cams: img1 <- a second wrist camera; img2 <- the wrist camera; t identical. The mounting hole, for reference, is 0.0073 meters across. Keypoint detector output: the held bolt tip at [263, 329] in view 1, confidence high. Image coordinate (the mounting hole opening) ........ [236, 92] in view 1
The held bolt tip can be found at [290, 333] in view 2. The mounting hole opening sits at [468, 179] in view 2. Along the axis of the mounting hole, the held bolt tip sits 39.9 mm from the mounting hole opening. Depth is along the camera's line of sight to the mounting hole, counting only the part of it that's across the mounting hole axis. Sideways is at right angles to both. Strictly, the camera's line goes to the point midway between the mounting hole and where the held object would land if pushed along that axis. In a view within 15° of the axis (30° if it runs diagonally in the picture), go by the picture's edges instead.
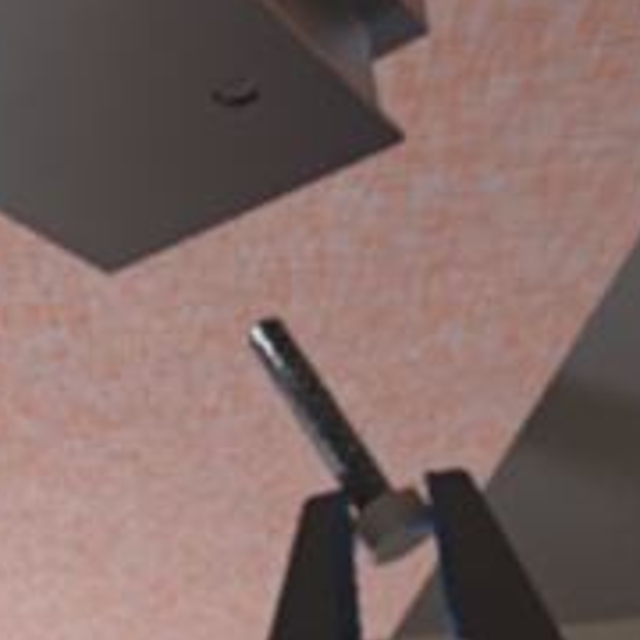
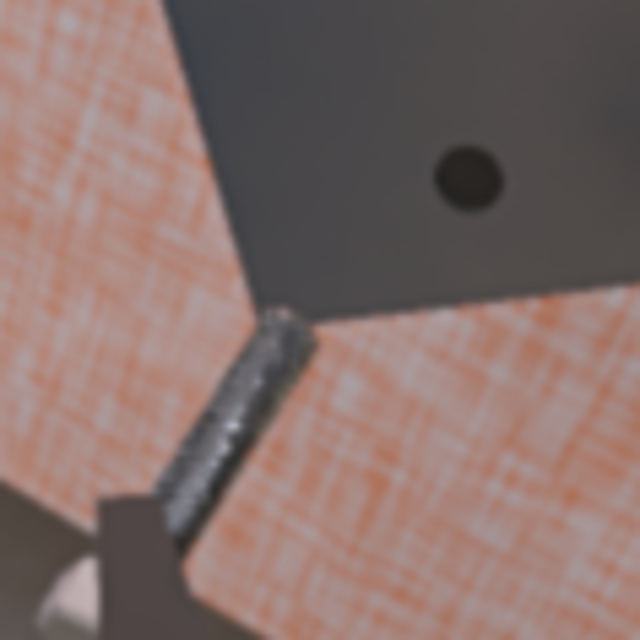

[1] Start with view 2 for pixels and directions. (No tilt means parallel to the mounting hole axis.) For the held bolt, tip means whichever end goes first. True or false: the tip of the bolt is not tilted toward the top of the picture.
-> False

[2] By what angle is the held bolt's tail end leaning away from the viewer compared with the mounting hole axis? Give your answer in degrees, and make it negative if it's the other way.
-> 18

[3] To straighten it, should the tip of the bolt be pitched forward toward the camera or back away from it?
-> The tip should be pitched back away from the camera.

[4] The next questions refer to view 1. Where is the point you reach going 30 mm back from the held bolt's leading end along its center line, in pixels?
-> [378, 504]

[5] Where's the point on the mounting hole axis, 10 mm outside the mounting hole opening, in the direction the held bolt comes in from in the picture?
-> [243, 149]

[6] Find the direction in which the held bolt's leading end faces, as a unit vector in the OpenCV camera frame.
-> [-0.46, -0.78, 0.42]

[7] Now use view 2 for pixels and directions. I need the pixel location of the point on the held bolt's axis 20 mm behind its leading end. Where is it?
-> [183, 501]

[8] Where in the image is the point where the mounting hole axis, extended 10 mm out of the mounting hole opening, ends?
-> [426, 214]

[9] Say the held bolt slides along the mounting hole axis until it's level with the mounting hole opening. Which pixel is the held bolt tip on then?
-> [476, 179]

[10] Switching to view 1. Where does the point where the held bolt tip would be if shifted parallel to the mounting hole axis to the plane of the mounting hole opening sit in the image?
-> [234, 89]
